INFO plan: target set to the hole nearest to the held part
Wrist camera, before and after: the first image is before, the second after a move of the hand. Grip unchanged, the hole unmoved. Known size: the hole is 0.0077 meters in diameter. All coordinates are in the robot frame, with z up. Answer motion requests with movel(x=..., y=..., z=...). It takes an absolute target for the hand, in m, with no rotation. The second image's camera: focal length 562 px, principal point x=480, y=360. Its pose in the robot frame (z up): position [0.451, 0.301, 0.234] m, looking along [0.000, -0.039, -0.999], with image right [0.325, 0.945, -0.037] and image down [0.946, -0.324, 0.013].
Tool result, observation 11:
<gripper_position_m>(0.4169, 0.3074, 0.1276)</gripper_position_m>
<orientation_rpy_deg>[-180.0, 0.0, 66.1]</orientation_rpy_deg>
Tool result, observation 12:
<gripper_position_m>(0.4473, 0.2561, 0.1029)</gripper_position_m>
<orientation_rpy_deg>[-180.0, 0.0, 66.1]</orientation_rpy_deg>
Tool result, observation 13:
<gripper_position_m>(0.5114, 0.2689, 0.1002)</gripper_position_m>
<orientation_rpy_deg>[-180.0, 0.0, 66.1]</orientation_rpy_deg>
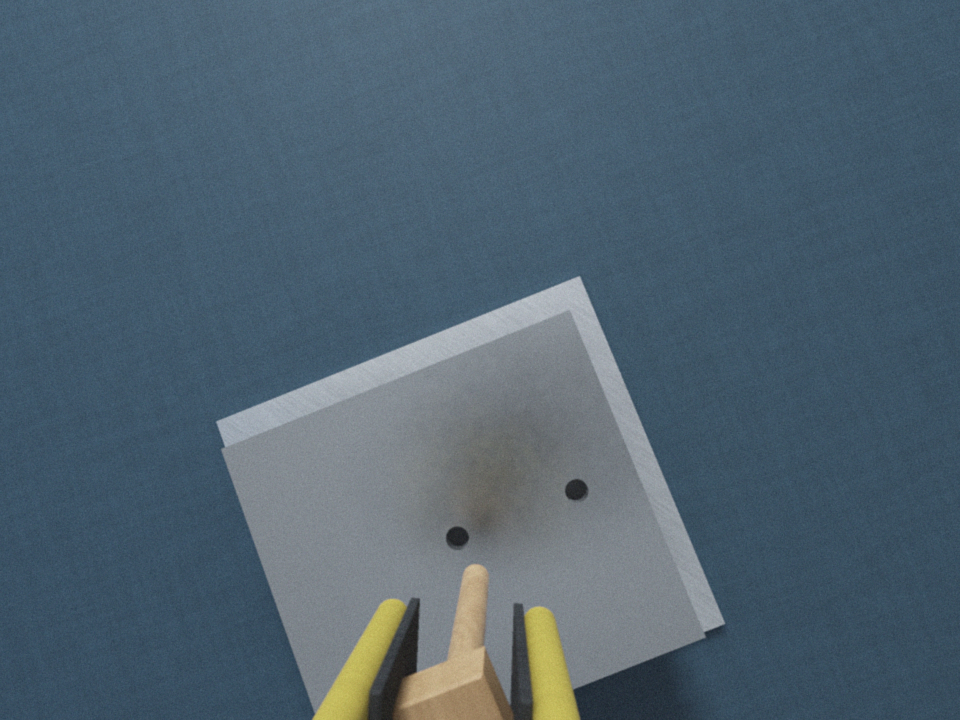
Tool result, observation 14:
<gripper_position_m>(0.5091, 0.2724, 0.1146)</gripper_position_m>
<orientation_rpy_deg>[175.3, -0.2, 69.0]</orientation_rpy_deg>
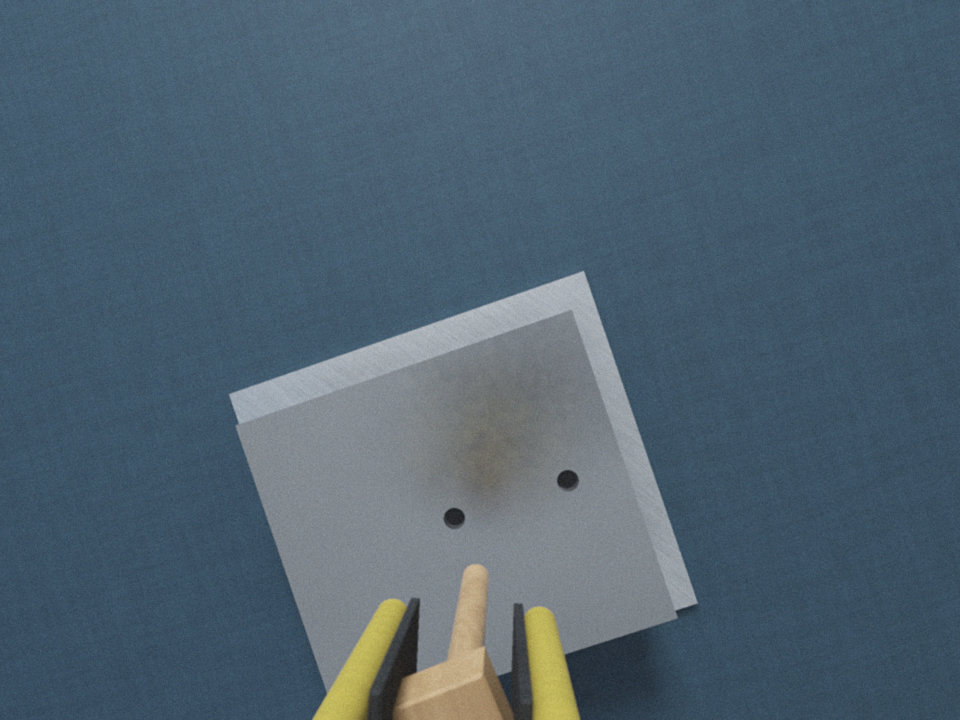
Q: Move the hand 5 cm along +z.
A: movel(x=0.5091, y=0.2724, z=0.1646)
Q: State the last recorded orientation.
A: [175.3, -0.2, 69.0]
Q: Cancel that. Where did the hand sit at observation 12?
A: (0.4473, 0.2561, 0.1029)
